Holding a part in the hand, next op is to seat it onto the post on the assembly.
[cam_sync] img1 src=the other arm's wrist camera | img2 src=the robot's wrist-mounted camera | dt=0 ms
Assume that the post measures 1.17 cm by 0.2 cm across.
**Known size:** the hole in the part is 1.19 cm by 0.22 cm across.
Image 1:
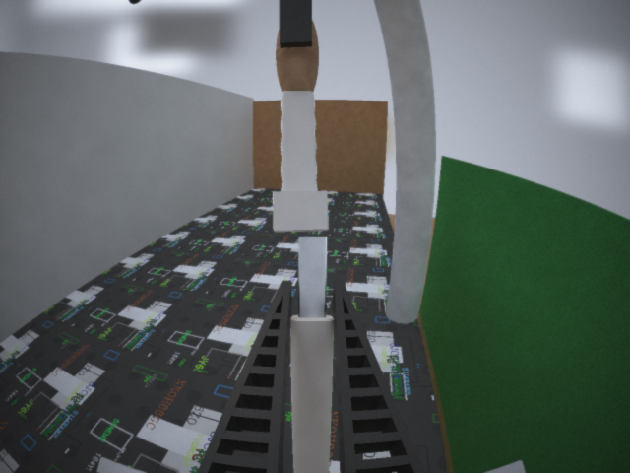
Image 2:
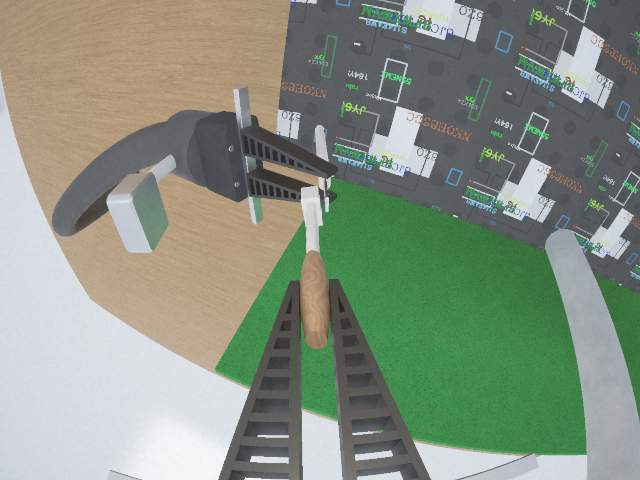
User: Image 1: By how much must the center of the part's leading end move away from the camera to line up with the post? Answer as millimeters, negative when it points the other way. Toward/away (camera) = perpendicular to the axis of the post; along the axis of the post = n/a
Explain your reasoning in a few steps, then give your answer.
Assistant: Image 1: leading end at (300, 230), post at (313, 237)
Image 2: leading end at (311, 200), post at (327, 204)
Let g be the gap along the axis, d the offset away from image 1's camera, and s the offset to the right in image 1
s ≈ -5.1 mm
In image 1 it looks 2.4 mm out along the axis: 1.0 g - 0.01 d = 2.4
In image 2 it looks -9.5 mm across the axis (right is positive): 1.0 d - 0.07 s = -9.5
Solving: g = 2.3 mm, d = -9.9 mm
So: 9.9
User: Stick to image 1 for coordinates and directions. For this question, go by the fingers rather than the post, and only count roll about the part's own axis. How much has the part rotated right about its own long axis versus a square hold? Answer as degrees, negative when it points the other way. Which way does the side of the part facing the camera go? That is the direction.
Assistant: 7
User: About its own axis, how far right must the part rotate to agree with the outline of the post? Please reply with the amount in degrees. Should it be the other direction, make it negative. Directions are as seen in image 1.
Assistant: -7
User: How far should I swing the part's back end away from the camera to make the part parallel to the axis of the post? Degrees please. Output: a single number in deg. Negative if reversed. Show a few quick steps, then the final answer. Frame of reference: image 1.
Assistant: Leading end at (300, 230)
50 mm back along its center line: (297, 108)
If it were straight, that would be at (302, 108)
The difference has a component of 0.1 px away from the camera
At about 1.03 px/mm, that's 0.1 / 1.03 = 0.1 mm
Its back end leans asin(0.1 / 50) = 0° that way
So: 0
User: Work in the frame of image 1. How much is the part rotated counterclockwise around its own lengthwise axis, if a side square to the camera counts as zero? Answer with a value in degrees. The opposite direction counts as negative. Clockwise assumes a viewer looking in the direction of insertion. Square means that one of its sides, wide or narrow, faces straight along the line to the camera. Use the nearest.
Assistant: 4
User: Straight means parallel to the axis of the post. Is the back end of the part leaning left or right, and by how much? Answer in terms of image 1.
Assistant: Left, 2°
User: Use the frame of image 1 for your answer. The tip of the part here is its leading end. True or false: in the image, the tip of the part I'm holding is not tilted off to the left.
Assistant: True
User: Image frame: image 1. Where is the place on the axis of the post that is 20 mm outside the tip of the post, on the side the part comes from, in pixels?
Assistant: (313, 189)
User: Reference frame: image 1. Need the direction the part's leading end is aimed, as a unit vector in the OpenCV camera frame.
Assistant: [0.03, 1.00, -0.02]
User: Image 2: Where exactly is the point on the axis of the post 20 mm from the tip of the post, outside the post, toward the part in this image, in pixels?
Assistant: (329, 222)
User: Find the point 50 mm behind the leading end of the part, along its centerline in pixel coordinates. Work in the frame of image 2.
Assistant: (313, 250)
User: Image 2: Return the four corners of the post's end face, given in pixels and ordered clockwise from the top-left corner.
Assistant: (325, 197), (328, 197), (328, 211), (325, 211)
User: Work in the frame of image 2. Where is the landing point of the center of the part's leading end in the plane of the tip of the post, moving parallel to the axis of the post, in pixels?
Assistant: (311, 198)
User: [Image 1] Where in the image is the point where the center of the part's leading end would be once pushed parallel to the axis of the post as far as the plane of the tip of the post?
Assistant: (300, 237)
